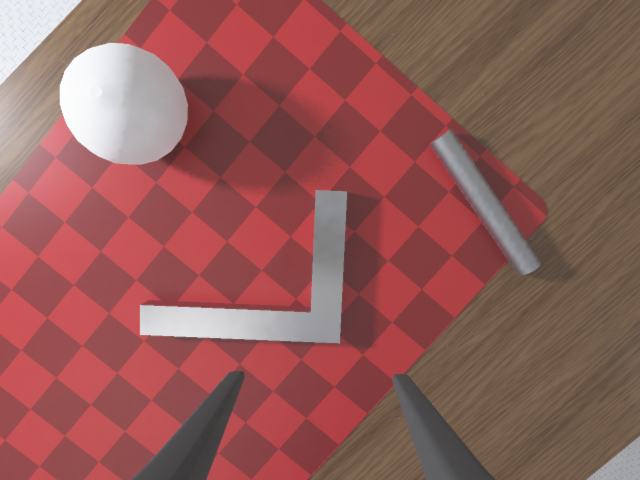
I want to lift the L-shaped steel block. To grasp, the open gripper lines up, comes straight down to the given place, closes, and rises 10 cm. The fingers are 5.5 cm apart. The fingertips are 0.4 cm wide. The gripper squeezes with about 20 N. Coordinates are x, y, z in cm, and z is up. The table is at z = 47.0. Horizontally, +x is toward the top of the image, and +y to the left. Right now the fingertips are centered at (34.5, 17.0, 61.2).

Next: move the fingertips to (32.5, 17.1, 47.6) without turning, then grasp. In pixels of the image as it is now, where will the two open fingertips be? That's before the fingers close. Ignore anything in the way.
(279, 319) and (357, 321)

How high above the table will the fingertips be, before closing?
0.6 cm

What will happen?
A finger hits the L-shaped steel block on the way in.

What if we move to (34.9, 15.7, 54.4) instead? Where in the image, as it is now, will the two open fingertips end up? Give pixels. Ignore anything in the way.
(293, 314) and (395, 316)

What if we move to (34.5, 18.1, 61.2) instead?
(217, 375) and (364, 377)
